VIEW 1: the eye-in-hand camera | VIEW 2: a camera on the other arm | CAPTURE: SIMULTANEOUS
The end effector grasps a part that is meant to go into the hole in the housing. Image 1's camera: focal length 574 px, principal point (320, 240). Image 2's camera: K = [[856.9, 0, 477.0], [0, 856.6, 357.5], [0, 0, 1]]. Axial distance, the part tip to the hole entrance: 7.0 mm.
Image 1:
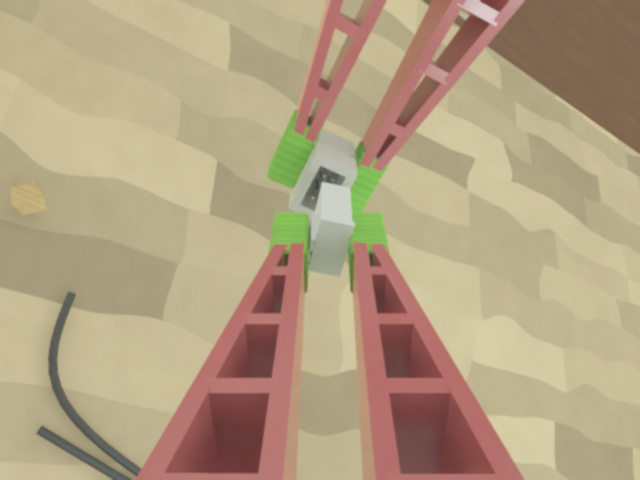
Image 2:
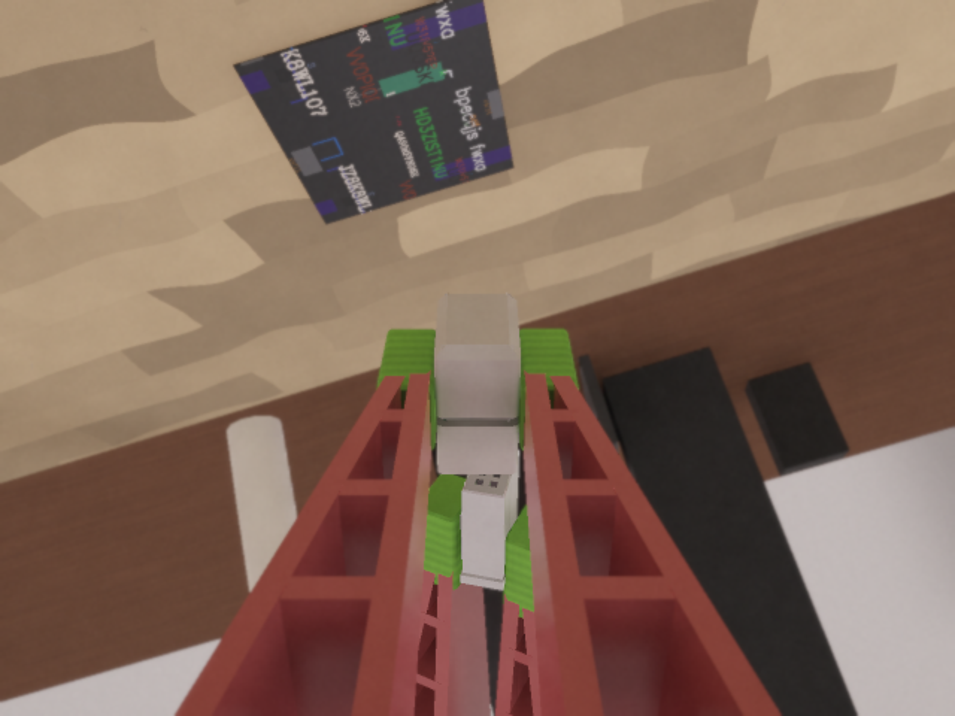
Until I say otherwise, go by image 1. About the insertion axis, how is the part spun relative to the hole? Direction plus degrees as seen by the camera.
CCW 13°
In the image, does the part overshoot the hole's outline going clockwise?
No.
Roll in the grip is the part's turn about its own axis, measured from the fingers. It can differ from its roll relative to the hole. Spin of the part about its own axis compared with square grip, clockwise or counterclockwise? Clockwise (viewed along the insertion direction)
clockwise
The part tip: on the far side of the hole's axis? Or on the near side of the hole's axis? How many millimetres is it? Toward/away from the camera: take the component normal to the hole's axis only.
1.0 mm to the far side
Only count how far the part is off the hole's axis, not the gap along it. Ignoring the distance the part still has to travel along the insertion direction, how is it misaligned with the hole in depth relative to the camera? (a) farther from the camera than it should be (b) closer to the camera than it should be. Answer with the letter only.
a
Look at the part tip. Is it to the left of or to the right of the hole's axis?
right
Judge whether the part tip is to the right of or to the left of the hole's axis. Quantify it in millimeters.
2.2 mm right
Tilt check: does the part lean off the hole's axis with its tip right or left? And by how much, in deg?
0 degrees
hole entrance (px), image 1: (322, 191)
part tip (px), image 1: (330, 205)
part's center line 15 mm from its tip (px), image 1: (330, 233)
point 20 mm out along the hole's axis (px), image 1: (321, 226)
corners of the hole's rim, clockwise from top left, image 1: (320, 165), (346, 177), (324, 215), (299, 204)
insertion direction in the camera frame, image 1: [0.01, -0.51, 0.86]
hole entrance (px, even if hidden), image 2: (477, 438)
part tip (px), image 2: (491, 469)
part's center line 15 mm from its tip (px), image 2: (490, 530)
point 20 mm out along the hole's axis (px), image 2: (477, 522)
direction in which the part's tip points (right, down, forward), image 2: [0.00, -0.83, -0.56]
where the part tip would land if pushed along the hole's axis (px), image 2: (491, 438)
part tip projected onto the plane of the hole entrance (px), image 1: (330, 194)
